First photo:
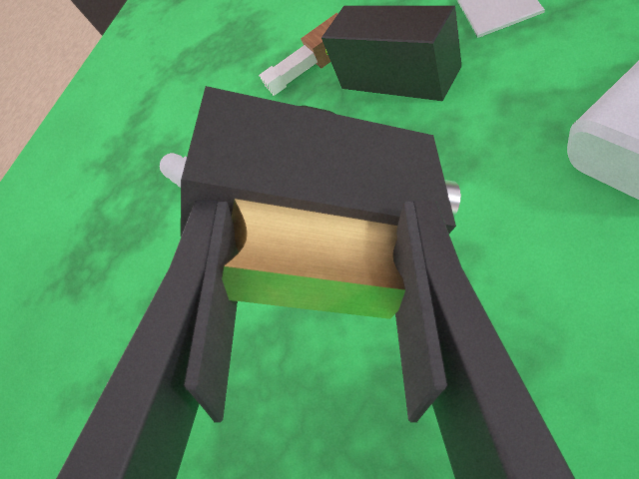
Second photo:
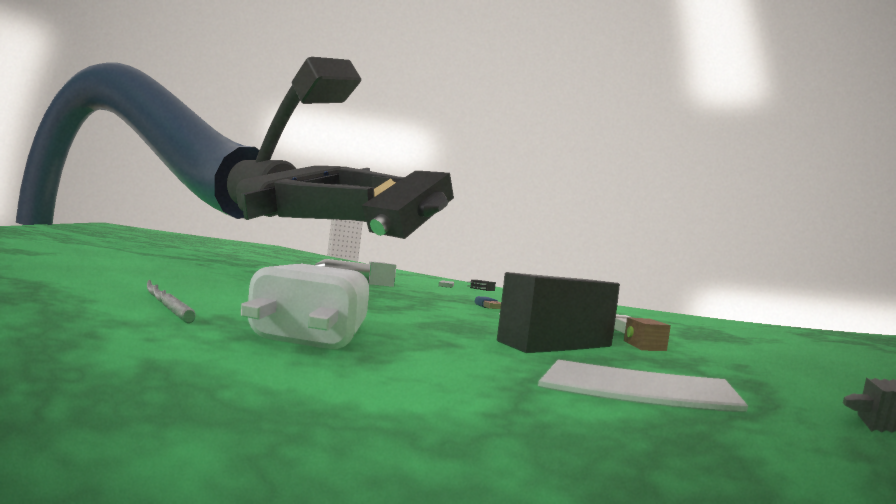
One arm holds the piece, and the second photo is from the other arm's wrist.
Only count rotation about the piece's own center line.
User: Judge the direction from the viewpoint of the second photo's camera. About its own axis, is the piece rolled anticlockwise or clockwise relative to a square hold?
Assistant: Anticlockwise

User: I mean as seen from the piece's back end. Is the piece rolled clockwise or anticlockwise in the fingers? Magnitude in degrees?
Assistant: Clockwise, 15°

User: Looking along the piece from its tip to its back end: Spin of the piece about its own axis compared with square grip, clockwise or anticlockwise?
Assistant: Anticlockwise

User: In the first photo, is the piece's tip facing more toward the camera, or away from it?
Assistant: Away
